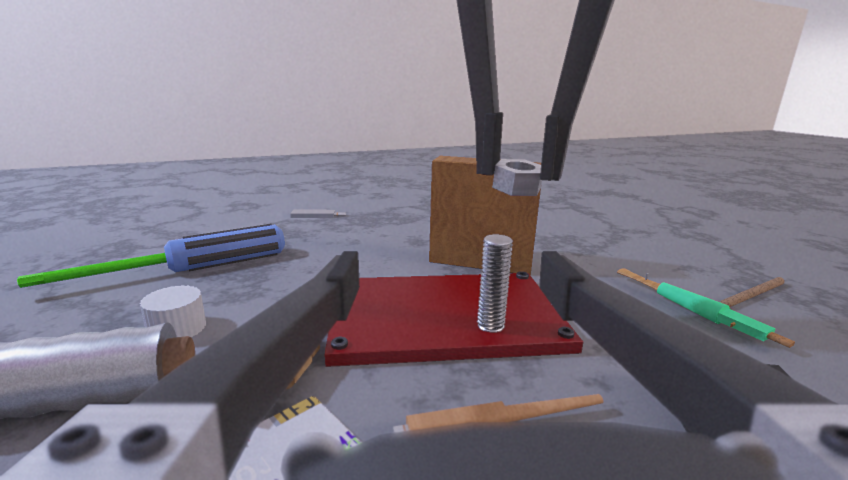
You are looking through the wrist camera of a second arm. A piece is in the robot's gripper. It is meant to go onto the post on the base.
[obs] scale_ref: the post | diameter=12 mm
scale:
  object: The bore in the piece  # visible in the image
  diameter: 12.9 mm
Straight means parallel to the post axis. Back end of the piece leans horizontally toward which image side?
Right
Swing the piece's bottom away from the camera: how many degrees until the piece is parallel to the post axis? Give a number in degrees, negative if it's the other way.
-5
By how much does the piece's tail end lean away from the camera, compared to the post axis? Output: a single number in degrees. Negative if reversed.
-5
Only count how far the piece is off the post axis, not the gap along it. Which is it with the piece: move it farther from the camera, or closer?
Move it closer to the camera, 22 mm.
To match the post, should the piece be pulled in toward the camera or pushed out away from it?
Pulled in
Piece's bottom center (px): (516, 188)
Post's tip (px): (498, 239)
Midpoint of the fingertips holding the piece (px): (518, 175)
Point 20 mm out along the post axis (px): (502, 191)
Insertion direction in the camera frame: [-0.02, 0.94, 0.35]
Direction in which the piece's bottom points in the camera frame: [-0.06, 0.89, 0.45]
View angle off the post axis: 70 degrees
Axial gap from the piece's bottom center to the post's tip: 17 mm
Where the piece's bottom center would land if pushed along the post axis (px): (513, 224)
